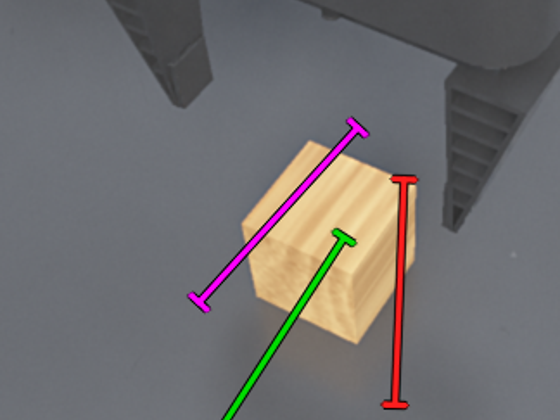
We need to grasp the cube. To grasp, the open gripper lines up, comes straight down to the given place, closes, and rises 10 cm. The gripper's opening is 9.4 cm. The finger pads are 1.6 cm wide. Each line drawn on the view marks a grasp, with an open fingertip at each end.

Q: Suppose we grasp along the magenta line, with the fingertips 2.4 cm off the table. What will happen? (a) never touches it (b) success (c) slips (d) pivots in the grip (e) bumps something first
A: b
